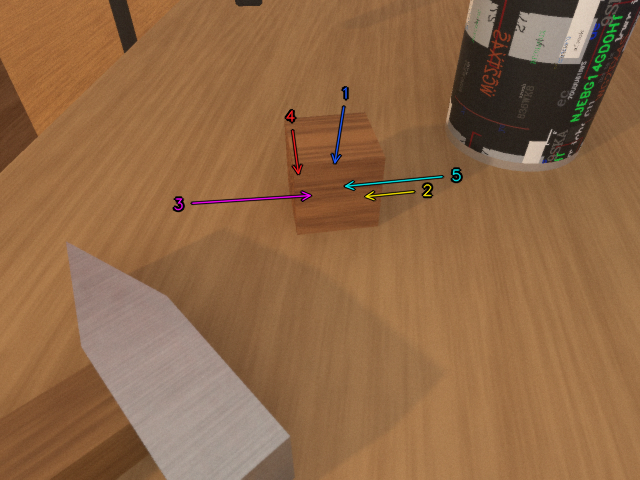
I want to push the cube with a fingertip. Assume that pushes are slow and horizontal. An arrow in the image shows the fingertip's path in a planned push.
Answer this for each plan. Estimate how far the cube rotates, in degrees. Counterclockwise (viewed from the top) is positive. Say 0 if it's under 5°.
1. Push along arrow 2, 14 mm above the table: -16
